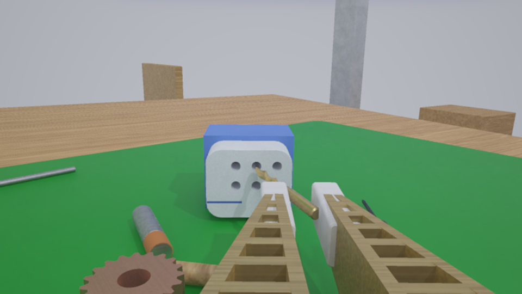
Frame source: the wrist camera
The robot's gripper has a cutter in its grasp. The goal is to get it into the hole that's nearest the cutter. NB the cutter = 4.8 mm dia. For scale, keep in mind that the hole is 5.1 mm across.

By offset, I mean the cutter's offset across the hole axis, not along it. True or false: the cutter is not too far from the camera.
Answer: False
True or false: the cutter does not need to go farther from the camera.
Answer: True
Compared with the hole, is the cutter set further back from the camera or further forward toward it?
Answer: Further back
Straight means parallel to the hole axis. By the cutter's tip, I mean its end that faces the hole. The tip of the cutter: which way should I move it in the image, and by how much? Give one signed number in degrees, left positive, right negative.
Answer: -20°
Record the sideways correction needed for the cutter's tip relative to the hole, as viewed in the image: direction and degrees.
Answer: Right, 20°
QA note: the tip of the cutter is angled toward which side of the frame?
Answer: Left
